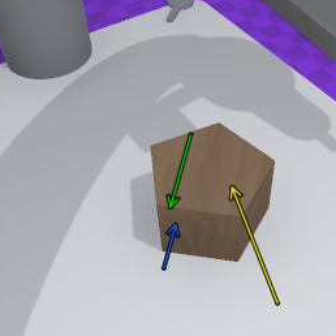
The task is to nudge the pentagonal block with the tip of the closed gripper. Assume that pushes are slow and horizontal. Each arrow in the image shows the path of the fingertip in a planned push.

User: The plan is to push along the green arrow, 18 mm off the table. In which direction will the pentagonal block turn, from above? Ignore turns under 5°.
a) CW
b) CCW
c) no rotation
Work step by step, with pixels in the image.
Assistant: The push goes from [190, 134] to [170, 206].
In the image, it goes mostly down.
The center of mass is at [208, 192]. Projected to the push's height, it's at [208, 197].
The push's line passes left of the center of mass.
Pushing down, left of the center of mass, turns it counterclockwise.
Answer: b
